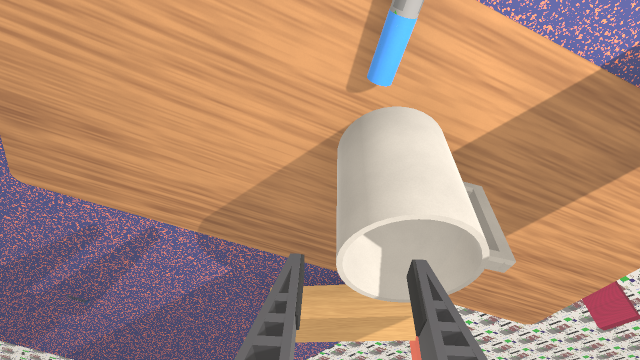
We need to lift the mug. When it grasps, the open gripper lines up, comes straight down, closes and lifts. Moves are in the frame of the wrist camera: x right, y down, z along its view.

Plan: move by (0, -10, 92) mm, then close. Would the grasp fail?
No.
